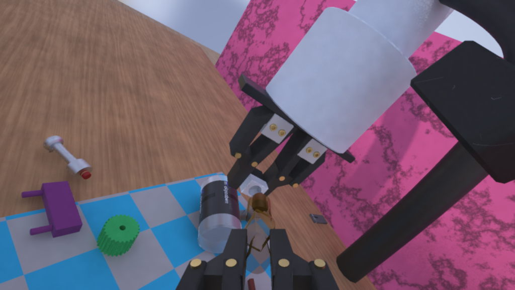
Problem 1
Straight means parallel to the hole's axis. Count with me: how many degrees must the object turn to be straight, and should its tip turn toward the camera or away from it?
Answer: 18 degrees, toward the camera.
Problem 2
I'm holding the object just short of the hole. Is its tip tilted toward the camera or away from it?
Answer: Away from the camera.
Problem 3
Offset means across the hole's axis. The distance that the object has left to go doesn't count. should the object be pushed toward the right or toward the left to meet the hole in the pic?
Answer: toward the left
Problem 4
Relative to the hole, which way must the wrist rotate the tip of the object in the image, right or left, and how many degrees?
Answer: Left, 9 degrees
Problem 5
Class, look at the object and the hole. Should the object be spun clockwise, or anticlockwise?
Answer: clockwise
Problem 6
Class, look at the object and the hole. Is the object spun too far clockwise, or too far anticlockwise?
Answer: anticlockwise
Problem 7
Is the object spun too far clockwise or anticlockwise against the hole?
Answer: anticlockwise
